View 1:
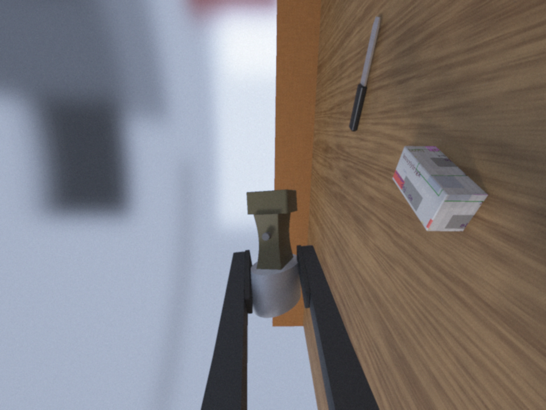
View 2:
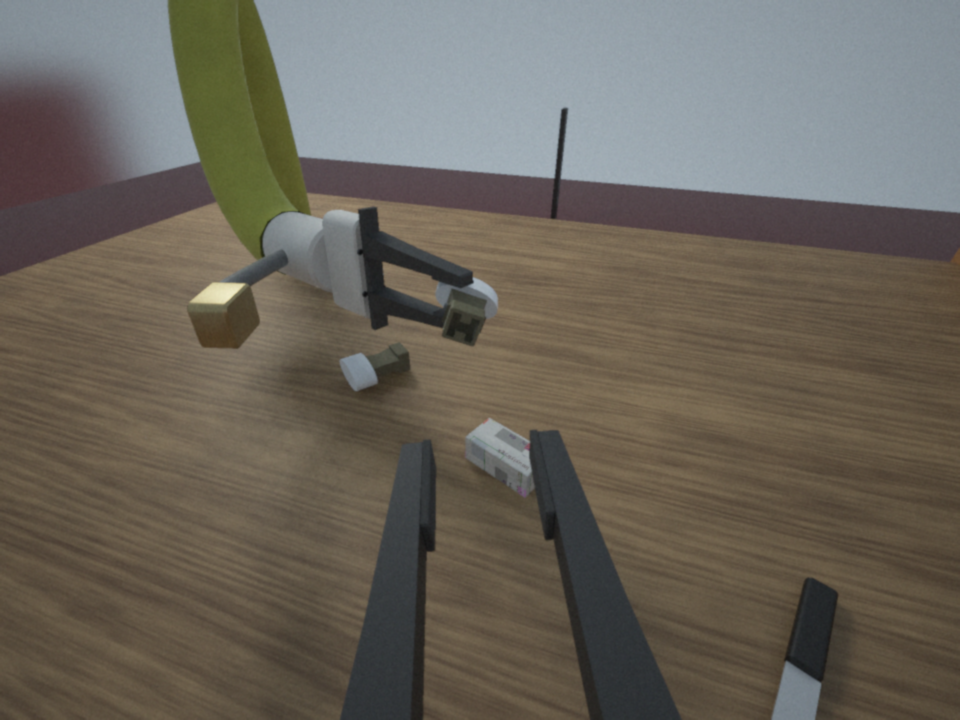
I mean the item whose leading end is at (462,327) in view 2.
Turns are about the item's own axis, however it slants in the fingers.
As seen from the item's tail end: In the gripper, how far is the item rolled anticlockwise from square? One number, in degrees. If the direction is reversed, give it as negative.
+18.7
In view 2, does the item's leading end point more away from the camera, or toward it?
toward
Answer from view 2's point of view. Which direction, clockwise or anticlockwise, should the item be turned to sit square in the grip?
anticlockwise
